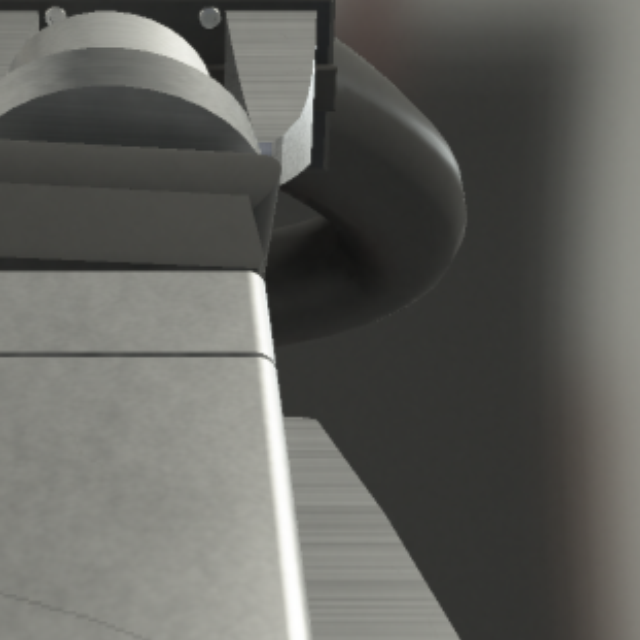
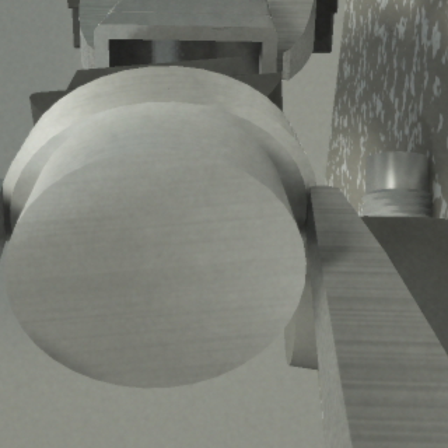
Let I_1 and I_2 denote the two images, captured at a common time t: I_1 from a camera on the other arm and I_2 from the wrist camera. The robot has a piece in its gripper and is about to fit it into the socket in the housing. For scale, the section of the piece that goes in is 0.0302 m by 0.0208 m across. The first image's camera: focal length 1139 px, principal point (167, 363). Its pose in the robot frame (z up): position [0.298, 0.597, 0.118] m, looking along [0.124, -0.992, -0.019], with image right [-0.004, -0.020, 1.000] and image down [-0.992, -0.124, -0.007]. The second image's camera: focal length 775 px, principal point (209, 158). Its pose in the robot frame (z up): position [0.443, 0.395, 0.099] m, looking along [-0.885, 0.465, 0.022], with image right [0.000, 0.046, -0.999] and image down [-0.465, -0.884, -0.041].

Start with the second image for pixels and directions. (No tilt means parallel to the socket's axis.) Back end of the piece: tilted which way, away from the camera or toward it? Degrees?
Toward the camera, 2.1°
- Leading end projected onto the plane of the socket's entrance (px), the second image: (168, 99)
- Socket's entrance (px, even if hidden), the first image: (84, 384)
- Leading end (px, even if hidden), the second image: (164, 115)

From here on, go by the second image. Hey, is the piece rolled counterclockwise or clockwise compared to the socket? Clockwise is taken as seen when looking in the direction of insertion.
Counterclockwise
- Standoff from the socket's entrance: 11.0 mm
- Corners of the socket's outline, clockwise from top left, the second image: (108, 38), (262, 41), (258, 142), (111, 139)
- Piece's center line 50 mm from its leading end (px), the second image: (159, 221)

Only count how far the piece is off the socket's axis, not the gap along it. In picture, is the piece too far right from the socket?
No

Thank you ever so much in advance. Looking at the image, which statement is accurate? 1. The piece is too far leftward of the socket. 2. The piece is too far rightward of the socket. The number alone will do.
1

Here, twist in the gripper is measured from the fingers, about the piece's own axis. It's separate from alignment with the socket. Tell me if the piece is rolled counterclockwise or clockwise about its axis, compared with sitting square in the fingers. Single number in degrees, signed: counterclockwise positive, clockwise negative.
5.1
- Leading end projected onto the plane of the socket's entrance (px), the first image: (117, 396)

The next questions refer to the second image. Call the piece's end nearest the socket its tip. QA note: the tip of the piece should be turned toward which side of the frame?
Right
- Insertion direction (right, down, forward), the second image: [0.02, -0.35, 0.94]
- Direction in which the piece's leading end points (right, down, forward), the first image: [0.06, 0.59, -0.81]

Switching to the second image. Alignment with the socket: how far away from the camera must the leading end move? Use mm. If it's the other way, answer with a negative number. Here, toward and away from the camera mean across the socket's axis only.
-2.3

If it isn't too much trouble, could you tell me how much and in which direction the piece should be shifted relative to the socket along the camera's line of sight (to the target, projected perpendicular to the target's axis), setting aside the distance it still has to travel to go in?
2.3 mm toward the camera
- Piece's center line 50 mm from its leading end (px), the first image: (111, 144)
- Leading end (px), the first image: (121, 338)
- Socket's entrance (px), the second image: (185, 92)

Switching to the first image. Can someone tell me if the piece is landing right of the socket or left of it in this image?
It's landing right of it.

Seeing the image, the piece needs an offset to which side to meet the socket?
The left
